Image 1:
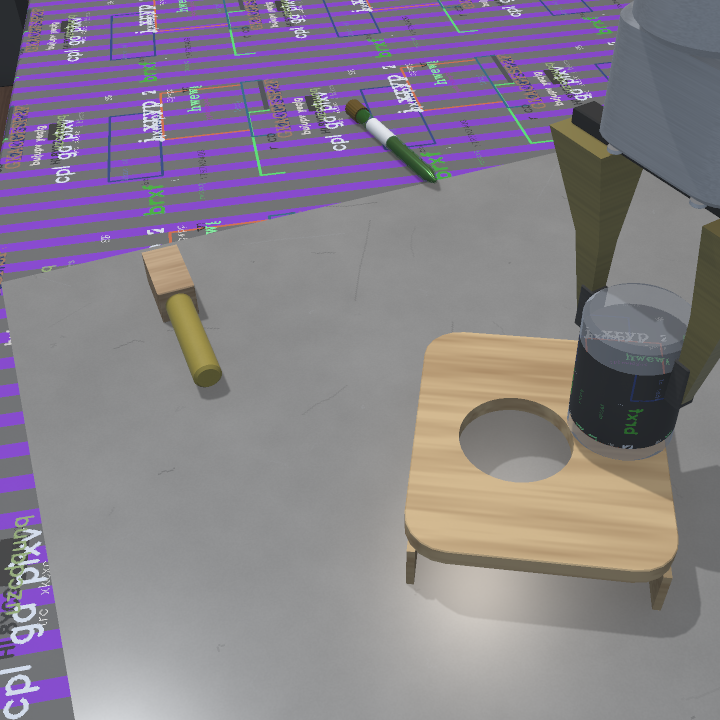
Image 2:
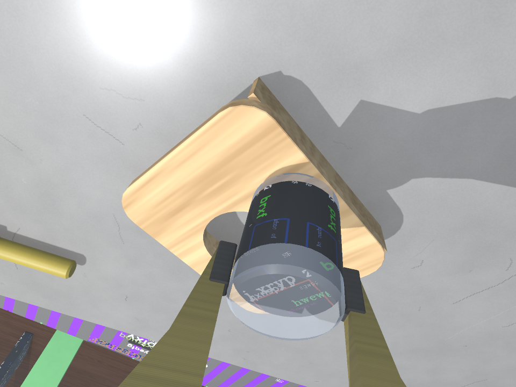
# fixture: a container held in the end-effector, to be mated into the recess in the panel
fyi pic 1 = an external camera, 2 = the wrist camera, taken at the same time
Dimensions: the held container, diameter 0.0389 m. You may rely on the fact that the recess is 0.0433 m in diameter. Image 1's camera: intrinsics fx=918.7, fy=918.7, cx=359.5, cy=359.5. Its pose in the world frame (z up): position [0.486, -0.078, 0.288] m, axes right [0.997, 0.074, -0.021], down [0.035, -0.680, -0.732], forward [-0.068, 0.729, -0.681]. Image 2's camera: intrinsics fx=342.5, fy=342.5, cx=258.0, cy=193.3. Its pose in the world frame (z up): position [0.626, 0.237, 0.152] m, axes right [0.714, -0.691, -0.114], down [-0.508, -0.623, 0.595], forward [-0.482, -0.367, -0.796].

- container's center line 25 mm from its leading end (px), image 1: x=628, y=377
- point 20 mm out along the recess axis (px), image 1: x=521, y=401
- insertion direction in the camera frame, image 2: [0.11, -0.59, 0.80]

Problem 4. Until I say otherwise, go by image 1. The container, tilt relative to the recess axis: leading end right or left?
right
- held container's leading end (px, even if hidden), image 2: x=294, y=206
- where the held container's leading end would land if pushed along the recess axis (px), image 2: x=295, y=201
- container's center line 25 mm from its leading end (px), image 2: x=290, y=246
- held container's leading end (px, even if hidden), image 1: x=618, y=426
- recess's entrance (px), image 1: x=515, y=438
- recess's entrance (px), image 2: x=244, y=243
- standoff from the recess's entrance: 4.1 mm
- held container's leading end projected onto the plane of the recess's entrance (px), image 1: x=617, y=433

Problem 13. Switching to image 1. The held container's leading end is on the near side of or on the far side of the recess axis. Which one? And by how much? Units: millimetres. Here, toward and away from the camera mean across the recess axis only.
13.1 mm to the far side

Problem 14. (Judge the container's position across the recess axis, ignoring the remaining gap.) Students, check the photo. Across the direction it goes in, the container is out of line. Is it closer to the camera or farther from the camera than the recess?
Farther
